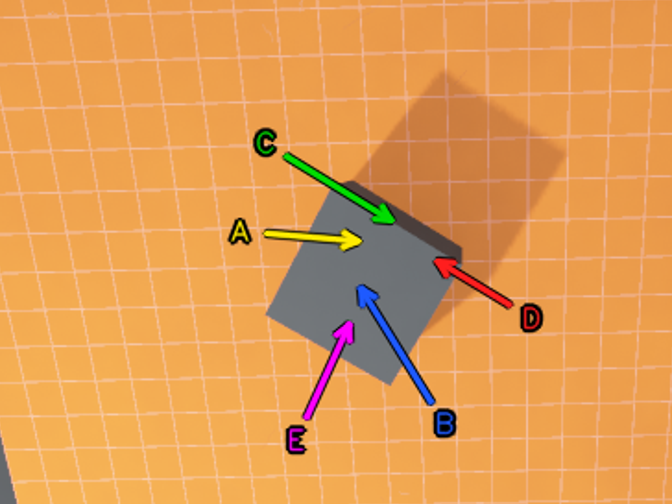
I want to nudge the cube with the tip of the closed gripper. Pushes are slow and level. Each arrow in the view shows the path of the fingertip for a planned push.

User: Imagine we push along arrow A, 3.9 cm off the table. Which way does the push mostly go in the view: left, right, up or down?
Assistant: right

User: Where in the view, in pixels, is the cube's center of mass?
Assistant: (370, 278)

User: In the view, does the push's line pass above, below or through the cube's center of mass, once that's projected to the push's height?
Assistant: Above it

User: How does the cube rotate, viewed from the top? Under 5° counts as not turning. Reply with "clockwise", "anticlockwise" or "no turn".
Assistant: clockwise
